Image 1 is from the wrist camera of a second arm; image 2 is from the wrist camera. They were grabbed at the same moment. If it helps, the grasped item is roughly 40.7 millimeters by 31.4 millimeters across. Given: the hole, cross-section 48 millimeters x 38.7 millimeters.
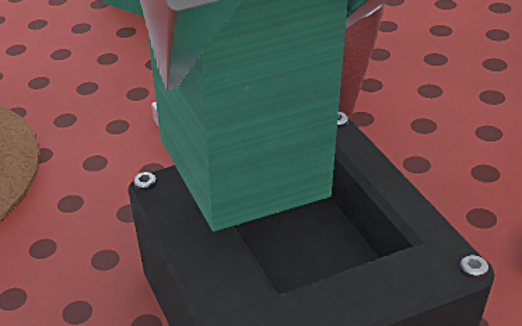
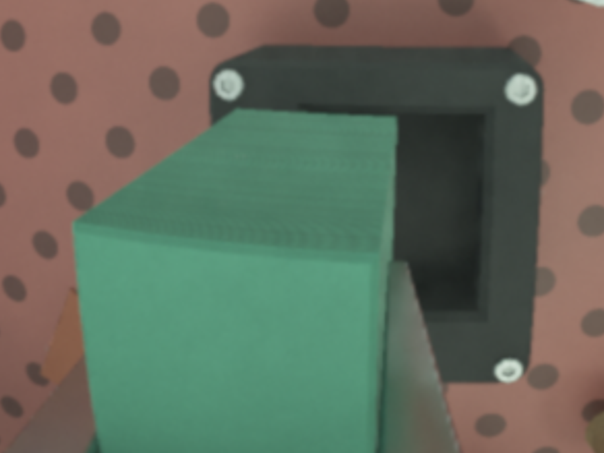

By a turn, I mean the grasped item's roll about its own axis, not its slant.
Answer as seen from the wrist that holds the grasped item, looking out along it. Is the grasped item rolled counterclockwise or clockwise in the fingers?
Clockwise
